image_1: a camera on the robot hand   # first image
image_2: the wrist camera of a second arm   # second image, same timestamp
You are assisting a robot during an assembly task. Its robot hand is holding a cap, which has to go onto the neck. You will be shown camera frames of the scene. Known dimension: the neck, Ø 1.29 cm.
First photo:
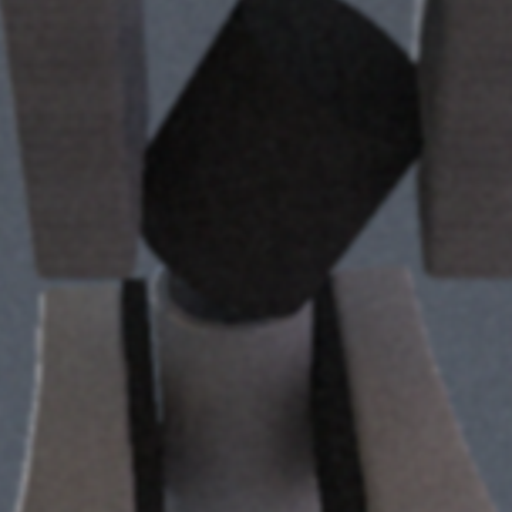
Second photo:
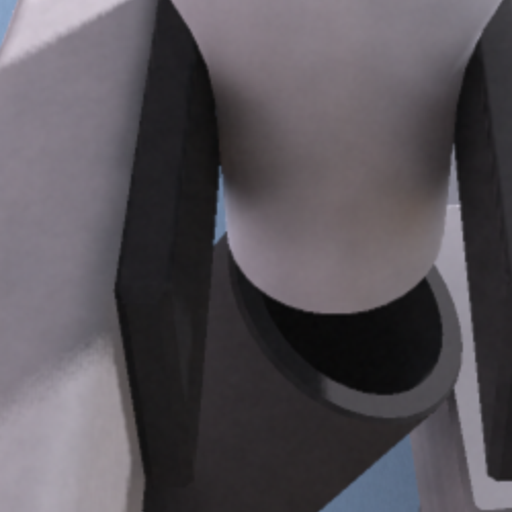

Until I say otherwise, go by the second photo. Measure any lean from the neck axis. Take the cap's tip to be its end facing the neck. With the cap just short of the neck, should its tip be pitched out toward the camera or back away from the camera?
Out toward the camera
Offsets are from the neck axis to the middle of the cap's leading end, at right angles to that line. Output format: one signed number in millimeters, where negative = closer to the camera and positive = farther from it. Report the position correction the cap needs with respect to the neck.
1
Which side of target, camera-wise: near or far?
Near.
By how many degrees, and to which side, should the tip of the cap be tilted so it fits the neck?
31° to the left
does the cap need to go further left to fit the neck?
yes
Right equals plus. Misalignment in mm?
1 mm
